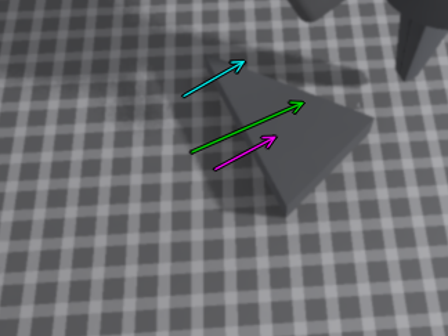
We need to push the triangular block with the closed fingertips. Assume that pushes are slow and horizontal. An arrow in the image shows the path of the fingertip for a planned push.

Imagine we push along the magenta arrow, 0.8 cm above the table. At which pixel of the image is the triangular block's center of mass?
(286, 129)

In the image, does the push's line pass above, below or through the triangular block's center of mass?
Through it

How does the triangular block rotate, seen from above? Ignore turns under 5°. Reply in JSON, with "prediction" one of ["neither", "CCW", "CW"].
{"prediction": "neither"}
